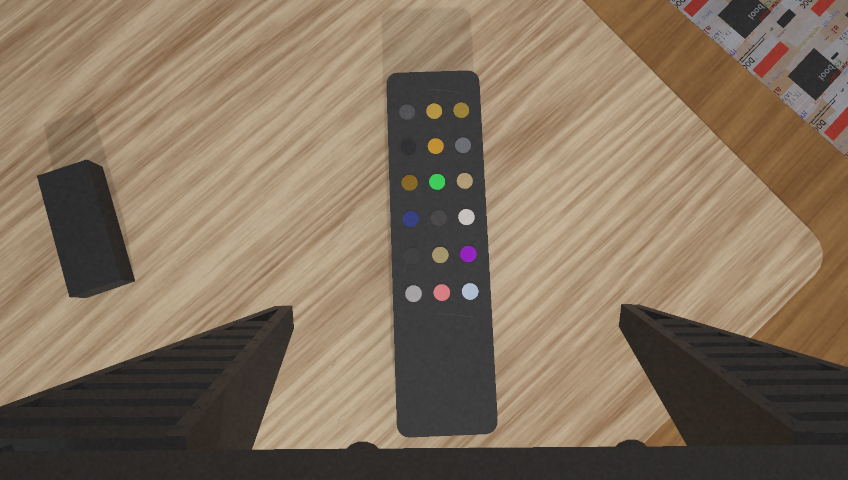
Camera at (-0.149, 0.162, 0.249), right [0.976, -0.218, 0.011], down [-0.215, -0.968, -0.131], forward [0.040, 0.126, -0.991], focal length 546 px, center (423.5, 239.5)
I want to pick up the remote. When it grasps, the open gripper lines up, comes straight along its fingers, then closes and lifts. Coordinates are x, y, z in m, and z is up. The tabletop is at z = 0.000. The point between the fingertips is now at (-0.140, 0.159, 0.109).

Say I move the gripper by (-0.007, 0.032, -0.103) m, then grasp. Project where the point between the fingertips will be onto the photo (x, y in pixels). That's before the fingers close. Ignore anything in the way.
(409, 246)

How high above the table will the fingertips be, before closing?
0.006 m

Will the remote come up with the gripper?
Yes.
